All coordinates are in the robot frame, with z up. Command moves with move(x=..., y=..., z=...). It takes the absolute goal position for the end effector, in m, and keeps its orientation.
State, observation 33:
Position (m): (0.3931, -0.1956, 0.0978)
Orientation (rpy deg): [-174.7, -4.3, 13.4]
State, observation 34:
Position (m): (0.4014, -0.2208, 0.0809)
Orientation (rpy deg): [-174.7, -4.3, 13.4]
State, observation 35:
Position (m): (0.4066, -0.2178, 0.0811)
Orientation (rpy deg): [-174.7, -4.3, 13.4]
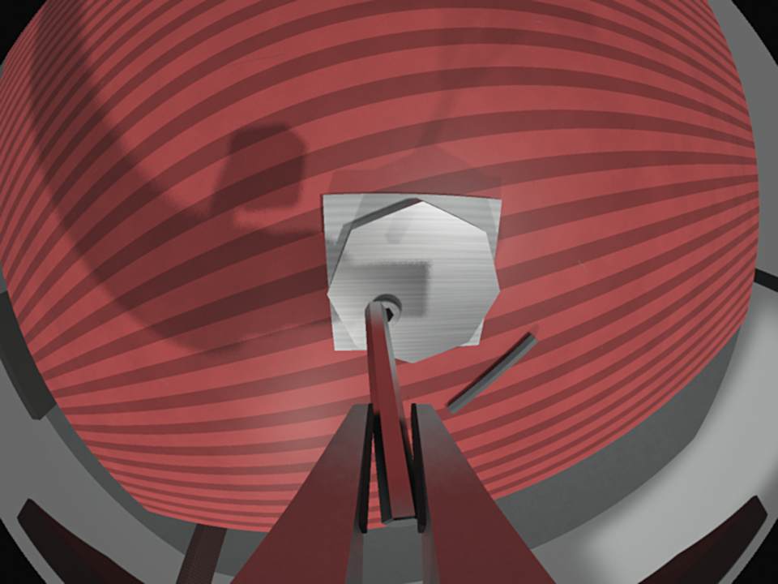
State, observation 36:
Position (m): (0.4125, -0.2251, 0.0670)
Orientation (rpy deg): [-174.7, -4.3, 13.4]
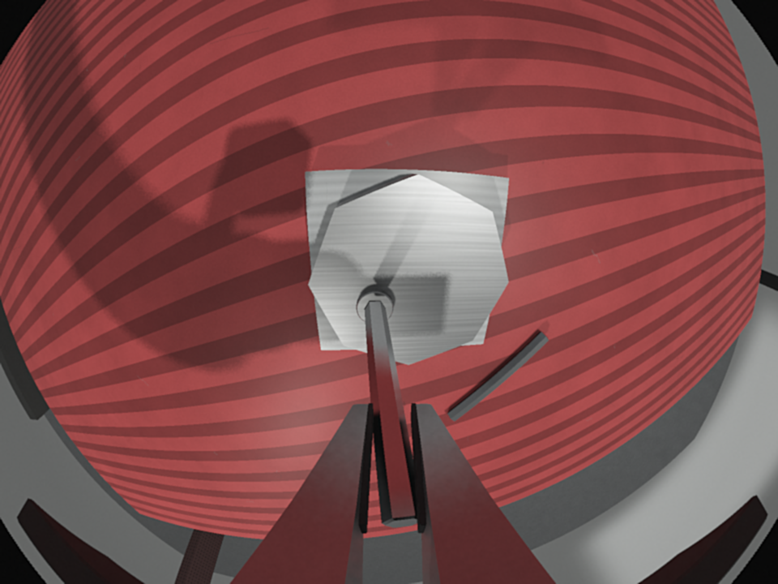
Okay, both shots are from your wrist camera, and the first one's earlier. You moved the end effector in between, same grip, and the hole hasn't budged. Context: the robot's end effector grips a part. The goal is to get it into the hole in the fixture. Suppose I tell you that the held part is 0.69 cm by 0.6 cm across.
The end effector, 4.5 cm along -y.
move(x=0.4125, y=-0.2701, z=0.0670)

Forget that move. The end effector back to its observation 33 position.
move(x=0.3931, y=-0.1956, z=0.0978)
